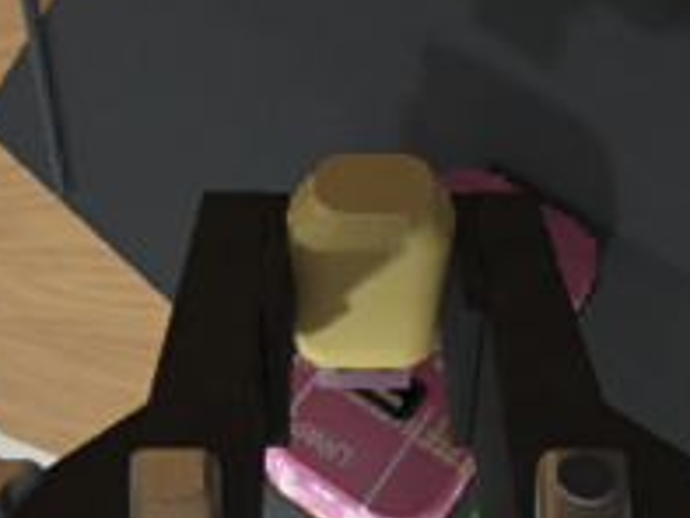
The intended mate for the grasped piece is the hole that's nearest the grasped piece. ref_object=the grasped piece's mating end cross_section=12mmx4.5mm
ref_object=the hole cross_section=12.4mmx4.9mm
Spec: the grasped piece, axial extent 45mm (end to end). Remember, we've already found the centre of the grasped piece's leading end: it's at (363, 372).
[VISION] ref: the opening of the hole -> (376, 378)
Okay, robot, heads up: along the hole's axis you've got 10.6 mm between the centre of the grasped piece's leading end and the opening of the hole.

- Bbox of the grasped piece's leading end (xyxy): [317, 356, 409, 388]
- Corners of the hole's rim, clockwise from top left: (350, 342), (422, 389), (403, 416), (330, 368)
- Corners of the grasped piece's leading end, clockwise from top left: (317, 356), (408, 357), (409, 388), (317, 388)
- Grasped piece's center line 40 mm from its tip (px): (371, 209)
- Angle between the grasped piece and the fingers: 71°
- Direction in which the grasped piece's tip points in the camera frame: [-0.01, 0.52, 0.86]
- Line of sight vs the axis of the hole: 23°
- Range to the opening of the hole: 16.0 cm
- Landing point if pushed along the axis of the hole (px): (359, 402)
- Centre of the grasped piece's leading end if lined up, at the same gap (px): (381, 348)
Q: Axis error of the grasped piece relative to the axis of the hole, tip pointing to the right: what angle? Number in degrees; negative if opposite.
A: +2
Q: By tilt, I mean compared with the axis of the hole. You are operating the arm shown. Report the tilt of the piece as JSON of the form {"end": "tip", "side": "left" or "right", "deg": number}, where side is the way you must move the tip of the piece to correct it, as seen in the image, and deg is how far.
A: {"end": "tip", "side": "left", "deg": 2}
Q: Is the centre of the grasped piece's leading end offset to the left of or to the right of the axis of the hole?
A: Left
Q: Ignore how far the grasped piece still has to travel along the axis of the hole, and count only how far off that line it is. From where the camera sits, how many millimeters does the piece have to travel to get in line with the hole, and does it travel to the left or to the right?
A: 2 mm, to the right
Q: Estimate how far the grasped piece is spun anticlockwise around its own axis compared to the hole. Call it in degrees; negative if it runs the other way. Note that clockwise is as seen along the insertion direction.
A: +35
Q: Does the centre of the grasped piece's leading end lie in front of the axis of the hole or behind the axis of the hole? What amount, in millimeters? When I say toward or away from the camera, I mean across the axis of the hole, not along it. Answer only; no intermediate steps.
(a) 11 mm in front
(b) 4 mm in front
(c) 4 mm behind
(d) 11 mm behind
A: b
